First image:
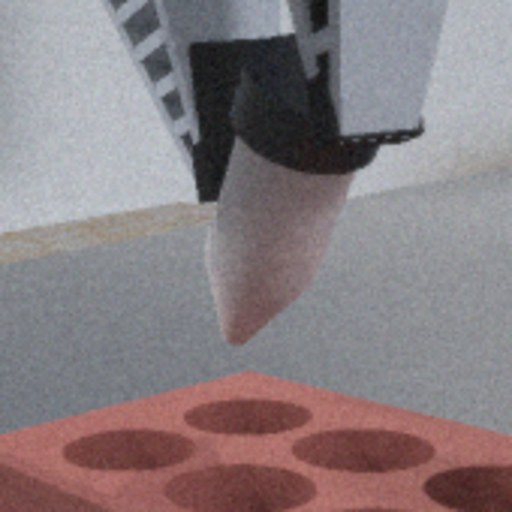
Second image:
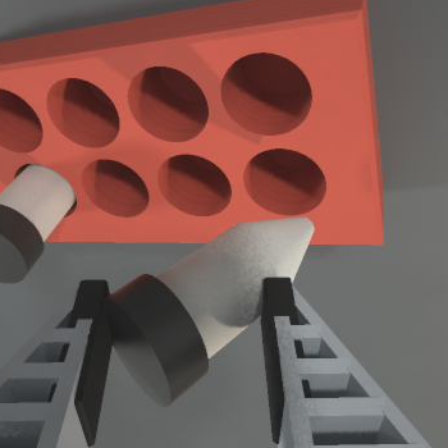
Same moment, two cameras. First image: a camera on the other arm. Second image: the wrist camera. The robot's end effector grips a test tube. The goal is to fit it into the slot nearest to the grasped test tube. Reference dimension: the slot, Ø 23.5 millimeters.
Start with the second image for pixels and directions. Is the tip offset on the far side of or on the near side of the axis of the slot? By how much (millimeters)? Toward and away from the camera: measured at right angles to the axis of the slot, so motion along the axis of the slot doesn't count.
far side, 1 mm

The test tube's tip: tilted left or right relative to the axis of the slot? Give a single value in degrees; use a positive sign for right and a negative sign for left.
+32

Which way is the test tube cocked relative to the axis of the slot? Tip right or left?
right

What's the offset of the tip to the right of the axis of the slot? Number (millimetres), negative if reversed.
+8
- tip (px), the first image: (234, 335)
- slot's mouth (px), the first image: (247, 416)
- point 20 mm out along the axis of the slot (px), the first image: (247, 308)
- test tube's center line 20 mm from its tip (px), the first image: (263, 251)
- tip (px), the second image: (306, 225)
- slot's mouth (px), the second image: (283, 183)
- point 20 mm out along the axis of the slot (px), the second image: (271, 231)
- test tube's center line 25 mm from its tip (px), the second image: (237, 275)
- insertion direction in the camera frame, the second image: [0.27, -0.55, 0.79]
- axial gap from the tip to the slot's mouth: 13 mm
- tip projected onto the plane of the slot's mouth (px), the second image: (312, 193)
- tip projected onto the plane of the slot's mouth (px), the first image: (234, 404)

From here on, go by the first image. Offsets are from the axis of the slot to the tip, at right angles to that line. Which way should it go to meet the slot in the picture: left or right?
Right

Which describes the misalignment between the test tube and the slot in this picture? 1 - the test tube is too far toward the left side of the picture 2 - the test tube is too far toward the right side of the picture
1
